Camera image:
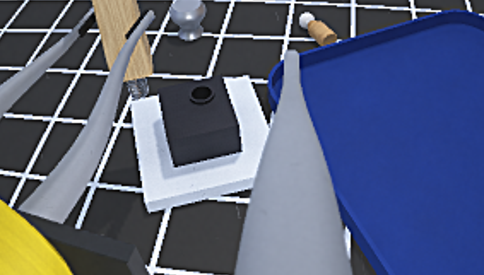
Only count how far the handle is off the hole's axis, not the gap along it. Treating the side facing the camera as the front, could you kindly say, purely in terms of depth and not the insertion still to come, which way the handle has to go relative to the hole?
Toward the back
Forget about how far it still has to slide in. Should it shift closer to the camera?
No
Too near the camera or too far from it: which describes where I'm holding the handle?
Too near the camera.
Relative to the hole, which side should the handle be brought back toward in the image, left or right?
Right
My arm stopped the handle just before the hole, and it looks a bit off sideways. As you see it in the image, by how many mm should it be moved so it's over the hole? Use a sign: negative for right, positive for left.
-31.5 mm
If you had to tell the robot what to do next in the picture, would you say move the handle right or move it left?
I'd say move it right.
